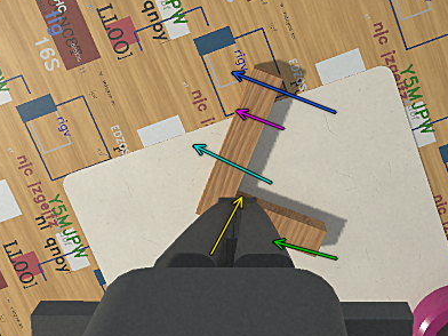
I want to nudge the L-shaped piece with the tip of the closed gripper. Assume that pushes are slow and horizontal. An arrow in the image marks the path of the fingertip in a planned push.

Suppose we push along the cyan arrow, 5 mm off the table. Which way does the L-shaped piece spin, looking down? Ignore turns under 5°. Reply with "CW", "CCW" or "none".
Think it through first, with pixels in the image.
The push goes from (270, 182) to (194, 146).
In the image, it goes mostly left.
The center of mass is at (253, 175).
The push's line passes through the center of mass.
Pushing left, through the center of mass, slides it with almost no turn.
Answer: none
